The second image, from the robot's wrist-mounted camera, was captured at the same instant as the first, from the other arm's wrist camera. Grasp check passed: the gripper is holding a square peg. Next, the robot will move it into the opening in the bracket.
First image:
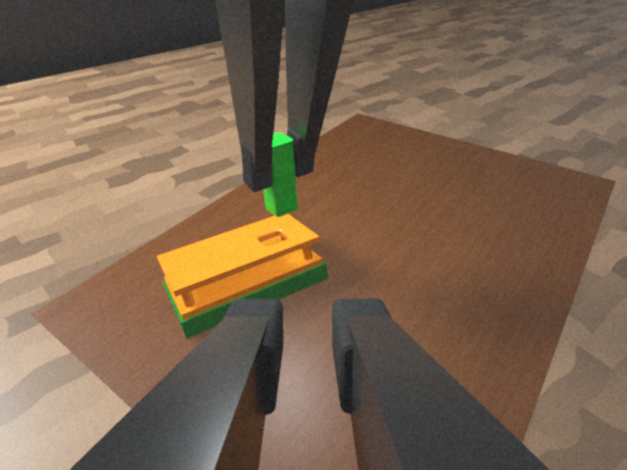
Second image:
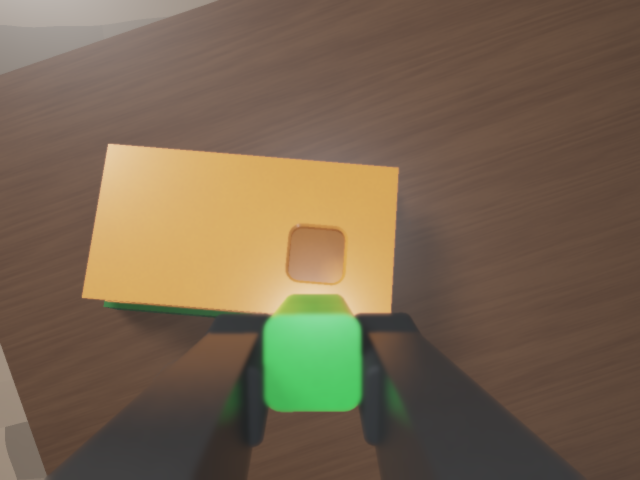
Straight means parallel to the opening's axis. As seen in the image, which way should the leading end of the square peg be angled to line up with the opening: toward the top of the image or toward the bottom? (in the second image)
bottom
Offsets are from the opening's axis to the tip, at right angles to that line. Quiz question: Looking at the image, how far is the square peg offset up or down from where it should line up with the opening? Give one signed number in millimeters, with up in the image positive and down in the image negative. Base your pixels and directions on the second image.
-18.0 mm
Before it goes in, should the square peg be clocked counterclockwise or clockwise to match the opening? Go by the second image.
clockwise
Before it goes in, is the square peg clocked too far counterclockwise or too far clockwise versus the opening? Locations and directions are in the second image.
counterclockwise
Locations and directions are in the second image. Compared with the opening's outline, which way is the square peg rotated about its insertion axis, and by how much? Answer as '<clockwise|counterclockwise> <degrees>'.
counterclockwise 5.1
